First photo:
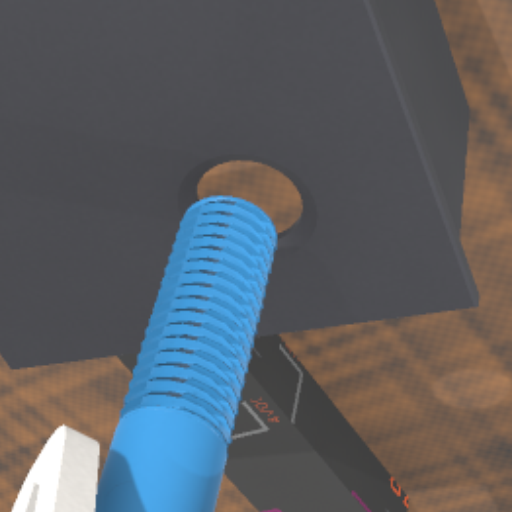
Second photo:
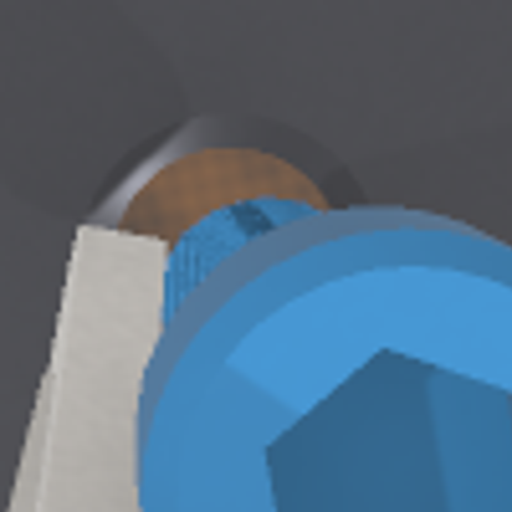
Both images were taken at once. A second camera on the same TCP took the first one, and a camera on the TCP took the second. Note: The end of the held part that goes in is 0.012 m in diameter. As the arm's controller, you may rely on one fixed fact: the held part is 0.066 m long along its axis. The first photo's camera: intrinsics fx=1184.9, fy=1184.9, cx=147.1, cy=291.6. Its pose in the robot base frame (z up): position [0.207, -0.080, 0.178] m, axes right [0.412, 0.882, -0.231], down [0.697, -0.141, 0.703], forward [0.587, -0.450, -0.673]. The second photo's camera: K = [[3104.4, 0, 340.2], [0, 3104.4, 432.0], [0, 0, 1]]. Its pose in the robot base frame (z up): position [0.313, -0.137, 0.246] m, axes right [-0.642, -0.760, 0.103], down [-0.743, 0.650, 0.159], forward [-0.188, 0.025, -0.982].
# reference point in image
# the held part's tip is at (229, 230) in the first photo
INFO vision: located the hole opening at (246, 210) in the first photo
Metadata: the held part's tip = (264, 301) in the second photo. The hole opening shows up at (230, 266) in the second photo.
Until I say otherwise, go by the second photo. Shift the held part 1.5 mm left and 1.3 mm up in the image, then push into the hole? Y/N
Yes. It's already straight, so go ahead.
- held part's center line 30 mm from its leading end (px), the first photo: (175, 428)
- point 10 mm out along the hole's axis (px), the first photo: (231, 265)
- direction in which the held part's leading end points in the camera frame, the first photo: [0.23, -0.71, 0.66]
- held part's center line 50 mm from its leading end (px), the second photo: (361, 432)
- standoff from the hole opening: 5.9 mm
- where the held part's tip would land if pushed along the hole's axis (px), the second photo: (256, 289)
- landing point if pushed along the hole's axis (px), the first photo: (238, 198)
